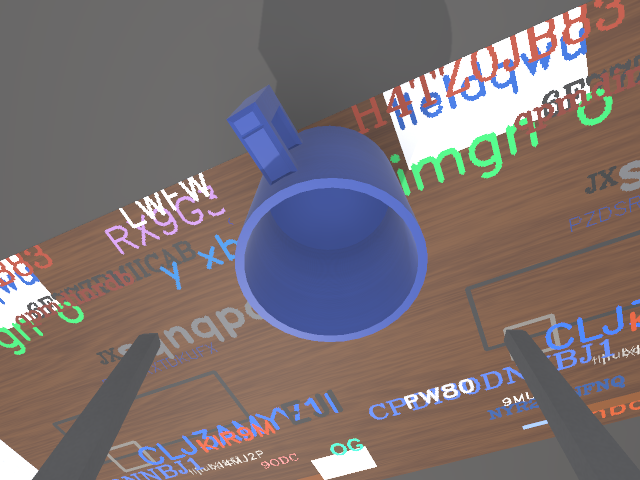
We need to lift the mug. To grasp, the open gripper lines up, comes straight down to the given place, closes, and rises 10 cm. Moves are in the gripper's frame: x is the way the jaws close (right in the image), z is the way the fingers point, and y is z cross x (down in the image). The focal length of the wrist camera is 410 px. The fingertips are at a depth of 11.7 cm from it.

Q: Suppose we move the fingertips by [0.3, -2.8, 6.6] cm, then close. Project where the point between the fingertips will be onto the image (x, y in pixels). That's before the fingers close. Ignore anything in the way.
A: [334, 166]

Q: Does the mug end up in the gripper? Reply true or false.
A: true

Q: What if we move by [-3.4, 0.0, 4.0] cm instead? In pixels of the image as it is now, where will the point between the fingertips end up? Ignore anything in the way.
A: [238, 264]

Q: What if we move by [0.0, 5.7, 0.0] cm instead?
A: [332, 460]
